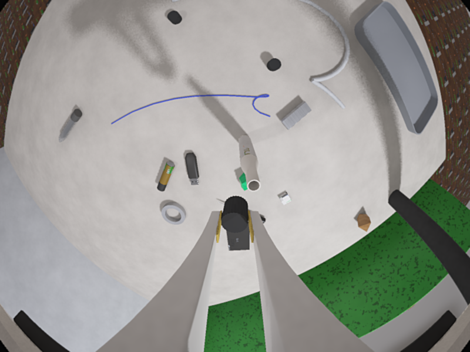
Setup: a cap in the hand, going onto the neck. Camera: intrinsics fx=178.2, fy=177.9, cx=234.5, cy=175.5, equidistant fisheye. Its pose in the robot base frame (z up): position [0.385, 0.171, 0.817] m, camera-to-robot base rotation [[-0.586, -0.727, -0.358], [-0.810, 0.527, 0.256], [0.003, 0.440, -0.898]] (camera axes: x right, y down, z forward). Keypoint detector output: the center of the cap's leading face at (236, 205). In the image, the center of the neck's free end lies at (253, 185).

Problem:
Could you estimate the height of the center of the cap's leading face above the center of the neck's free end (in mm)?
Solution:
19.0 mm
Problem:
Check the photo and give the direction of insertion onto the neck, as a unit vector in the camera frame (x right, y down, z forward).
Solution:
[0.00, -0.44, 0.90]
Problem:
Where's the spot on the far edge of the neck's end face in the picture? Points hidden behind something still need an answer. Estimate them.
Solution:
(254, 191)
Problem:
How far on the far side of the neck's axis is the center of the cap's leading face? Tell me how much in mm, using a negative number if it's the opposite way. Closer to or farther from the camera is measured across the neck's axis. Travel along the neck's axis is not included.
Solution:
2.8
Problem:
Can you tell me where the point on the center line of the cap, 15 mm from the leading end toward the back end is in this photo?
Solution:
(234, 220)
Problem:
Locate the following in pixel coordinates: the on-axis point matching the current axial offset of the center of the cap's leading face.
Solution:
(256, 200)
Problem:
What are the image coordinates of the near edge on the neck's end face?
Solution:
(253, 179)
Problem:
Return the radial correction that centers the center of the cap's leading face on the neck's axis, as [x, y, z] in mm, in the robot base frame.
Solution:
[-4.3, -13.3, 0.0]
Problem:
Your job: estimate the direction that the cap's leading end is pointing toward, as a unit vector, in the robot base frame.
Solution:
[-0.04, -0.06, -1.00]
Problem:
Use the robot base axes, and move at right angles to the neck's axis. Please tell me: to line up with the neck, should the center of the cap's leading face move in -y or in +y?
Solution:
-y
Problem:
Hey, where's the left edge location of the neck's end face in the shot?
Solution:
(247, 186)
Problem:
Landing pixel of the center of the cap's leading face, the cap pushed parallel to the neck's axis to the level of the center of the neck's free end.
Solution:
(236, 190)
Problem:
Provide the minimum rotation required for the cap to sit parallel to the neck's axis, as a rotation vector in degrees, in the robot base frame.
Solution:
[3, -2, 0]
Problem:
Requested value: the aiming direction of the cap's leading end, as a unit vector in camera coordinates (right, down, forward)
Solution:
[0.07, -0.44, 0.90]
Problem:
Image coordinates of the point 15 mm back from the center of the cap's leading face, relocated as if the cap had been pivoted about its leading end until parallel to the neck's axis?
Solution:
(236, 220)
